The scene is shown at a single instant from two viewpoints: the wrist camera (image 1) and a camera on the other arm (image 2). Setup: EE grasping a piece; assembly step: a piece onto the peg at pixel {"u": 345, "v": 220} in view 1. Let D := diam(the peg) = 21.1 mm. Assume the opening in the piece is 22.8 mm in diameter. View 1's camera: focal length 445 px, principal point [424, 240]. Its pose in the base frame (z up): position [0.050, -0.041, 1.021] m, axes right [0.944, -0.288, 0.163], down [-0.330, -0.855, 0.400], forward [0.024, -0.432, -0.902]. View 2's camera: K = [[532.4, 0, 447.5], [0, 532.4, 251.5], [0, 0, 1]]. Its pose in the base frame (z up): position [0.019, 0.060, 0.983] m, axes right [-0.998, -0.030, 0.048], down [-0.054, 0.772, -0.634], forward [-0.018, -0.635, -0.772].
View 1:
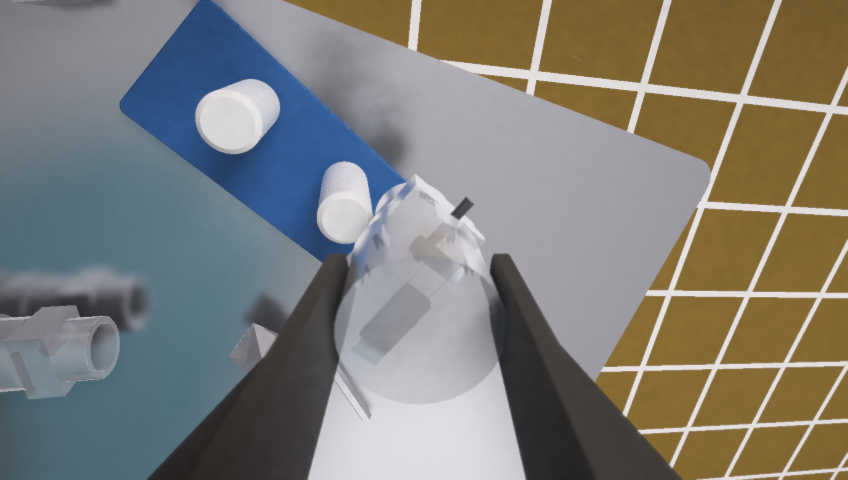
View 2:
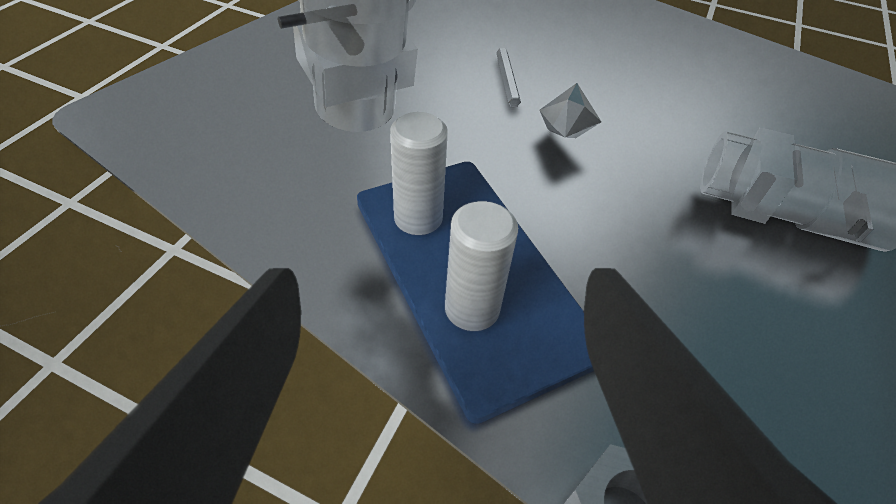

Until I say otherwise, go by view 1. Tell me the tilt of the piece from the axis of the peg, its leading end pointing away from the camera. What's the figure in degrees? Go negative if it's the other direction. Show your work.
Leading end at [413, 219]
50 mm back along its center line: [417, 276]
If it were straight, that would be at [438, 283]
The difference has a component of 10.4 px nearer to the camera
At about 3.13 px/mm, that's 10.4 / 3.13 = 3.3 mm
Its tail end leans asin(3.3 / 50) = 4° that way, so its leading end points further from the camera
So: 4
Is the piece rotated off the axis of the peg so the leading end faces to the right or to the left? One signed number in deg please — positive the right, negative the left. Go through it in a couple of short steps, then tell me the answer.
Leading end at [413, 219]
50 mm back along its center line: [417, 276]
If it were straight, that would be at [438, 283]
The difference has a component of 19.6 px to the left
At about 3.59 px/mm, that's 19.6 / 3.59 = 5.5 mm
Its tail end leans asin(5.5 / 50) = 6° that way, so its leading end points to the right
So: 6
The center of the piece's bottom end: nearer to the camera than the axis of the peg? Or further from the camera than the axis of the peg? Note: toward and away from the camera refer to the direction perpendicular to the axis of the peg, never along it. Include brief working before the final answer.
View 1: leading end at [413, 219], peg at [345, 220]
View 2: leading end at [355, 104], peg at [419, 125]
Let g be the gap along the axis, d the offset away from view 1's camera, and s the offset to the right in view 1
s ≈ 25.1 mm
In view 1 it looks -0.2 mm out along the axis: 0.36 g + 0.91 d - 0.19 s = -0.2
In view 2 it looks 7.2 mm out along the axis: 0.79 g + 0.59 d + 0.13 s = 7.2
Solving: g = 1.8 mm, d = 4.3 mm
So: Further
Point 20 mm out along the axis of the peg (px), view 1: [345, 241]
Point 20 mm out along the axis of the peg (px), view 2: [419, 77]
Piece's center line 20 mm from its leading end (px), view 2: [355, 58]
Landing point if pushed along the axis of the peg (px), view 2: [355, 108]
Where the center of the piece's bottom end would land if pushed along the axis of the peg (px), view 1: [412, 217]
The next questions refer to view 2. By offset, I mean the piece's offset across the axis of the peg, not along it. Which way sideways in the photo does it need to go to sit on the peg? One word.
right
